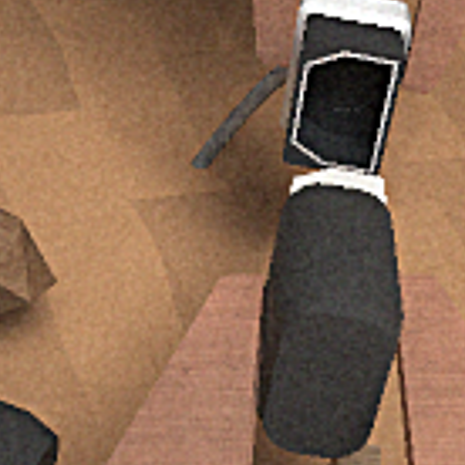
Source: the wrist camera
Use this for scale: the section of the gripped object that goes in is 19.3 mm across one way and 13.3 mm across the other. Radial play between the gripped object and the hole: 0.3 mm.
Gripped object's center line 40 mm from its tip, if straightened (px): (314, 391)
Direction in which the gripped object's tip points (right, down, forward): [-0.01, -0.53, 0.85]

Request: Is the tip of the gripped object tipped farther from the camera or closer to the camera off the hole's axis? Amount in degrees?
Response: Farther, 4.0°

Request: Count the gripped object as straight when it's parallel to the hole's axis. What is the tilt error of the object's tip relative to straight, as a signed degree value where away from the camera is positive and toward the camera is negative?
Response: +4.0°
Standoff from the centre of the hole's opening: 25 mm
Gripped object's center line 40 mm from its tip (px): (327, 374)

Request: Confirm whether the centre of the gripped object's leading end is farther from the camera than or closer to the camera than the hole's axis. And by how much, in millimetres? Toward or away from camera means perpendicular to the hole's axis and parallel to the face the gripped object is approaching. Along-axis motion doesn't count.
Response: Farther, 8 mm

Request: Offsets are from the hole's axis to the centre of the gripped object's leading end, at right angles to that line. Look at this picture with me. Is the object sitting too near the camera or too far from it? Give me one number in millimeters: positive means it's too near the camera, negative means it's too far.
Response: -8 mm

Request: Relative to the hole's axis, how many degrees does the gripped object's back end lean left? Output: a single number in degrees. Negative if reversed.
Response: -2.1

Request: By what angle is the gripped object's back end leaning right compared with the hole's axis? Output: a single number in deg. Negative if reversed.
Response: 2.1
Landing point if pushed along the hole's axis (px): (332, 151)
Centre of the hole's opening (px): (341, 111)
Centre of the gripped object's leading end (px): (326, 225)

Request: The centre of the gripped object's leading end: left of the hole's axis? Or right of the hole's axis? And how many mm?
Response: Left, 1 mm
